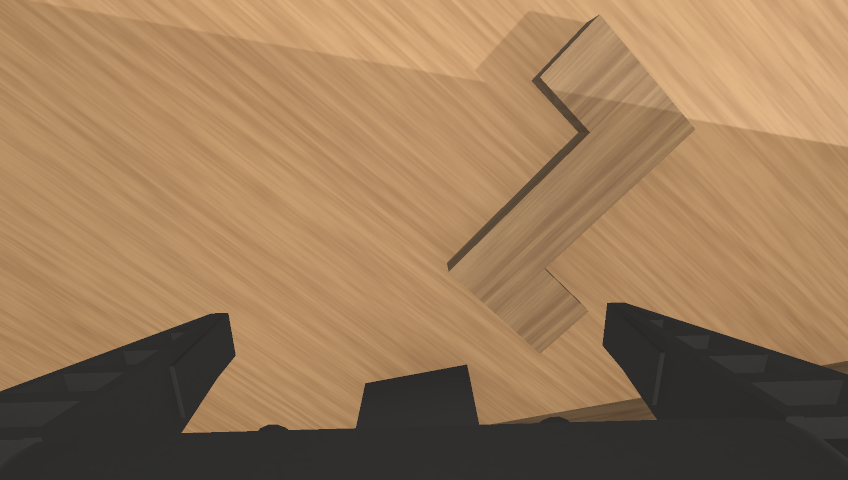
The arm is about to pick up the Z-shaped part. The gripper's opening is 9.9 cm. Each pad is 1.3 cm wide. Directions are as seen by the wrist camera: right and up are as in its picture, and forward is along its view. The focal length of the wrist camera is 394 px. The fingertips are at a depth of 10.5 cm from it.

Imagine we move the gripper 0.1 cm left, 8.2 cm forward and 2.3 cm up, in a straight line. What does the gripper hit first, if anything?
The Z-shaped part
